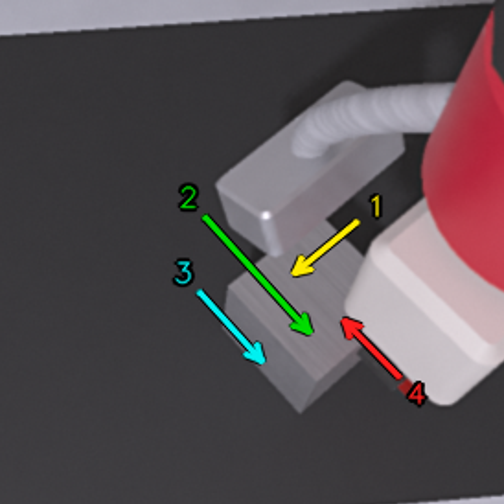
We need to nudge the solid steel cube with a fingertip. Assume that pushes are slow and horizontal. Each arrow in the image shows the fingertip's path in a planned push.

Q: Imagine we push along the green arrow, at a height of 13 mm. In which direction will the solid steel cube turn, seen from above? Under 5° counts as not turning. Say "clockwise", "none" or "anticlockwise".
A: none
